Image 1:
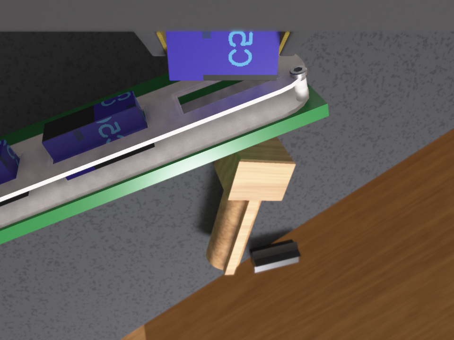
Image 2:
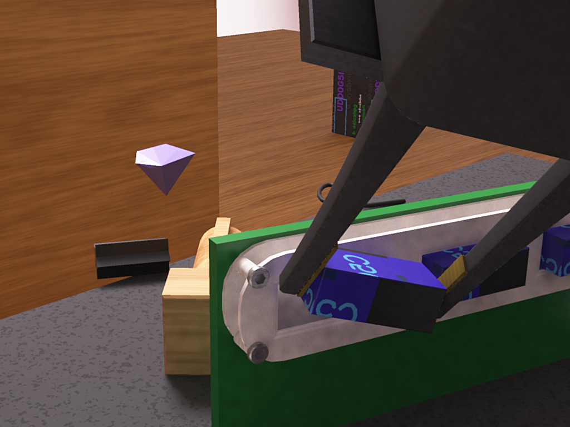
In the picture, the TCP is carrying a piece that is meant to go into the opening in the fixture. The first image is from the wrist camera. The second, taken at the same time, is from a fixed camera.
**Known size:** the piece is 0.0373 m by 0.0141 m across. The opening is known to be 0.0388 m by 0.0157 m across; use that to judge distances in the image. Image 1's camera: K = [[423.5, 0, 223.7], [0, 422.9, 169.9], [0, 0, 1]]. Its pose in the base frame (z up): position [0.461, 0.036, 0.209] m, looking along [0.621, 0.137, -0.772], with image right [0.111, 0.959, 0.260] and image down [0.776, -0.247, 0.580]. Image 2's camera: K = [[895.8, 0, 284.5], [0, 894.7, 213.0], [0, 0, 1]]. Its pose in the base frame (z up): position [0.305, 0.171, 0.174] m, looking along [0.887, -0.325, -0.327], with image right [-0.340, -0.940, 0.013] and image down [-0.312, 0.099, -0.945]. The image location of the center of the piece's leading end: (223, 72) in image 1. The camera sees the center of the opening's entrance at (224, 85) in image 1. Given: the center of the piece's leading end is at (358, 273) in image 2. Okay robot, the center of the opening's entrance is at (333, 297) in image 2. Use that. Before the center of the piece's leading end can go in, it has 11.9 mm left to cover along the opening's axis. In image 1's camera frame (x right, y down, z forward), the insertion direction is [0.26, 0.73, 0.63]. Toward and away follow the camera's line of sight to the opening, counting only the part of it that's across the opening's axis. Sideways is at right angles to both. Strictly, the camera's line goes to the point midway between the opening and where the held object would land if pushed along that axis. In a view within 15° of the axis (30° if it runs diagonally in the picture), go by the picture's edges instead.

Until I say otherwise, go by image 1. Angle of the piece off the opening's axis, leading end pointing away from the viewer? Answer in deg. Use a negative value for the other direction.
-3
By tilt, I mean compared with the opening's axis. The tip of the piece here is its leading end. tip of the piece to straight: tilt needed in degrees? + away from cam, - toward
+3°
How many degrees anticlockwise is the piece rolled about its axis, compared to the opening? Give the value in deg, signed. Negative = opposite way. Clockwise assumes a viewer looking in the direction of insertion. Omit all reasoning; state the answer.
-15
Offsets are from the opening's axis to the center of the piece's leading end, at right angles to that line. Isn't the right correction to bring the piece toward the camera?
No
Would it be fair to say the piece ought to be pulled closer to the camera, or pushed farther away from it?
pushed
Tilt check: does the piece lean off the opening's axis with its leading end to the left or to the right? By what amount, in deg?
16° left
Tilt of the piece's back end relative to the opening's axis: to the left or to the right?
right
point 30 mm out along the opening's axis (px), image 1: (202, 13)
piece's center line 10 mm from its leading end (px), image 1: (223, 45)
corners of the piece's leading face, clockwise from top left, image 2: (306, 240), (421, 262), (407, 304), (293, 284)
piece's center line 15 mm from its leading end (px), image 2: (374, 294)
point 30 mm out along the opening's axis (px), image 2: (389, 336)
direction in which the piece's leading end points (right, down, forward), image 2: [-0.23, -0.33, 0.92]
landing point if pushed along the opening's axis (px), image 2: (337, 260)
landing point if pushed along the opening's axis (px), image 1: (231, 100)
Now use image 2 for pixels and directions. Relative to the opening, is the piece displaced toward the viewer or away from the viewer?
Toward the viewer
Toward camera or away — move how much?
7.2 mm away from the camera.
